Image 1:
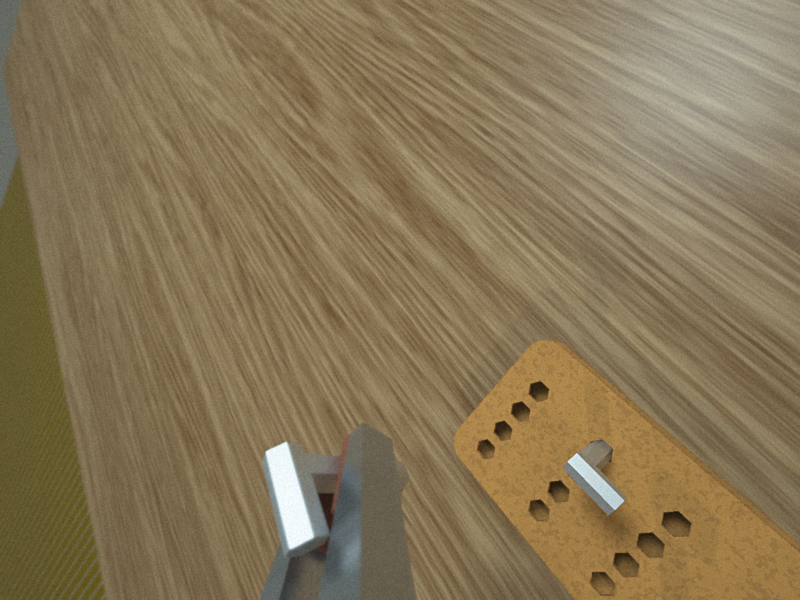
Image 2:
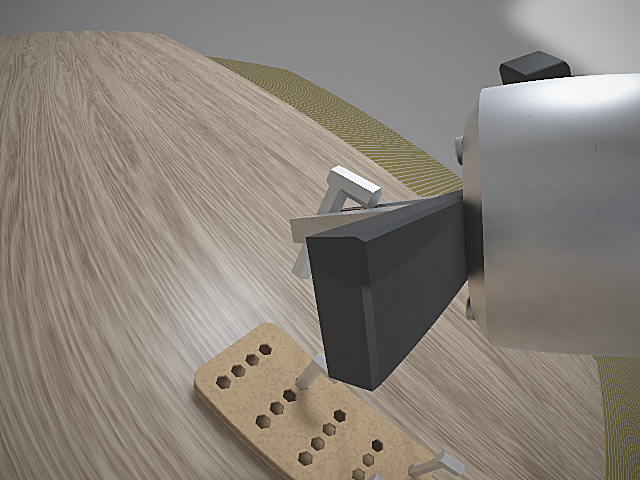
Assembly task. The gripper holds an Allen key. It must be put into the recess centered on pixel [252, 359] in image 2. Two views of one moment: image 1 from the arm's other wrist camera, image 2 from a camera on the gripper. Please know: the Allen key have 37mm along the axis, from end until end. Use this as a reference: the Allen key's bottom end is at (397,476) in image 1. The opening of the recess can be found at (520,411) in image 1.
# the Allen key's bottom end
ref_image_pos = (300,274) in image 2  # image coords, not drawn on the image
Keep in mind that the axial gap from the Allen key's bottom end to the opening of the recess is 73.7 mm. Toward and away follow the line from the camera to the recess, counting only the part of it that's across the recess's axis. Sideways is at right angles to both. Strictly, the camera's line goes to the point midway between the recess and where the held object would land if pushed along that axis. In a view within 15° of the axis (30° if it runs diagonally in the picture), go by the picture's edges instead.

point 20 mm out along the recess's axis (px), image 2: (262,341)
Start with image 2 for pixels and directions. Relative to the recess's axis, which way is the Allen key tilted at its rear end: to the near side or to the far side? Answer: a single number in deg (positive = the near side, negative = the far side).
-15
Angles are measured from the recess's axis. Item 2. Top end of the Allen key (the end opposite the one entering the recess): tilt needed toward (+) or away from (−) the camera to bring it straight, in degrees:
15°
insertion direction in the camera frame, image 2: [-0.39, 0.73, 0.56]
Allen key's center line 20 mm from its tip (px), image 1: (340,474)
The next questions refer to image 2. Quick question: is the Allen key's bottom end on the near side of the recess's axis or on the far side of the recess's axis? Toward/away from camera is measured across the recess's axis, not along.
near side
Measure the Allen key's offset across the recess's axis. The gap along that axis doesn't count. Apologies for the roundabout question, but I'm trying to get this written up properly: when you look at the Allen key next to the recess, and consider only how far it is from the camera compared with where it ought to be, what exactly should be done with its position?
Move it farther from the camera
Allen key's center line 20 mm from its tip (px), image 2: (324,220)
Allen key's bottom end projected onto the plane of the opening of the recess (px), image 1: (517,427)
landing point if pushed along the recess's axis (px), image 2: (249,369)
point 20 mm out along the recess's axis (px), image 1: (497,419)
